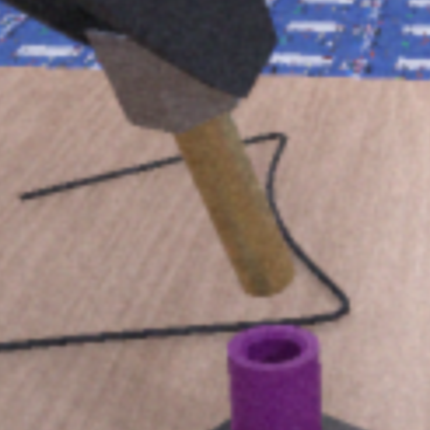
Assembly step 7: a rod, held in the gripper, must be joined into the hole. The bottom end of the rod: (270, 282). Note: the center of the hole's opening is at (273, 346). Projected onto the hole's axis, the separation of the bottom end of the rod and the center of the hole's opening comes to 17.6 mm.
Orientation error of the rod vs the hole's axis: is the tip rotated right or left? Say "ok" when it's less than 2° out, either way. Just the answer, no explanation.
Right

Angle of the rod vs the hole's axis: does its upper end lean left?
Yes

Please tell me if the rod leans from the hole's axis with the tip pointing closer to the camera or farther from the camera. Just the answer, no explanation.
Farther

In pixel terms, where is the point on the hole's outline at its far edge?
(273, 333)

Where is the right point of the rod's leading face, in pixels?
(290, 277)

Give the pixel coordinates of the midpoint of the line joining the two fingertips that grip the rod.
(192, 50)

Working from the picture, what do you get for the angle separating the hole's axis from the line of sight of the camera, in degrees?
61°

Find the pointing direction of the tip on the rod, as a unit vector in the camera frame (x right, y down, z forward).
[0.20, 0.72, 0.66]

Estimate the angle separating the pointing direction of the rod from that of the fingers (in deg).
24°

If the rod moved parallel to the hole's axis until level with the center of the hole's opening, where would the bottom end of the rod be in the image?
(273, 346)

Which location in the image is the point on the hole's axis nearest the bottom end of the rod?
(270, 283)
